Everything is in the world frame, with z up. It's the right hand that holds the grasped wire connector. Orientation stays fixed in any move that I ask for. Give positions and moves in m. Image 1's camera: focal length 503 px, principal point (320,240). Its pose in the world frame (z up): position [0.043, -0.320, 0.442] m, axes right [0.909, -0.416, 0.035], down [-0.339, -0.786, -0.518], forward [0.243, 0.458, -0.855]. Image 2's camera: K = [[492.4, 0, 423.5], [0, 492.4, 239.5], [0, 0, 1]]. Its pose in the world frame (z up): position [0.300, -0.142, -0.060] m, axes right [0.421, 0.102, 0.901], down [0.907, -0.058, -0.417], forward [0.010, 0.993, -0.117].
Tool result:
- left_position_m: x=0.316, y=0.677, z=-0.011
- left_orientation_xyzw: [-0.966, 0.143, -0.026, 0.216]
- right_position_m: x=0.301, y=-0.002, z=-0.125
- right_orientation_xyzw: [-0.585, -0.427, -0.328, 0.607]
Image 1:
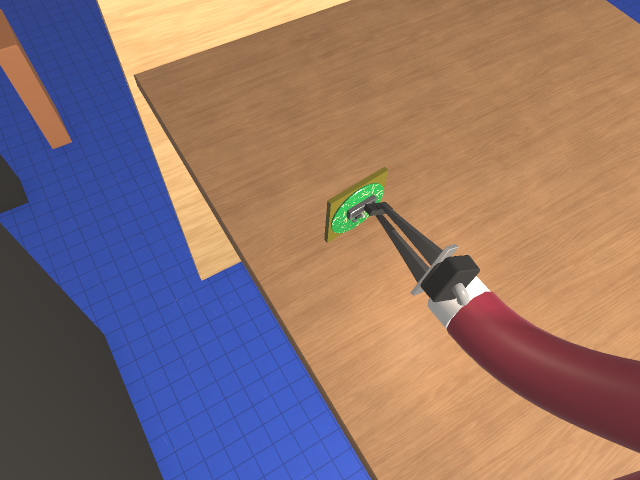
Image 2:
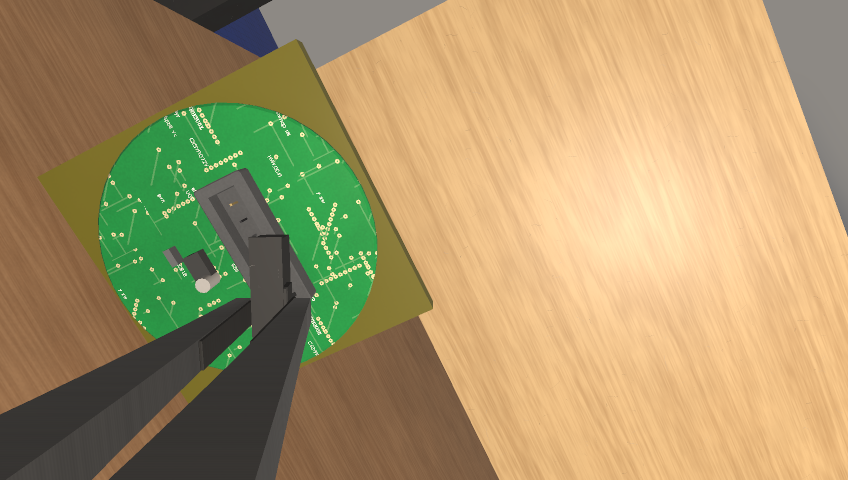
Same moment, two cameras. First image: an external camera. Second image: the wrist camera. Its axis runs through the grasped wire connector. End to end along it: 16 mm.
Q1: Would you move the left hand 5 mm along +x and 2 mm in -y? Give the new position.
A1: x=0.321, y=0.675, z=-0.011
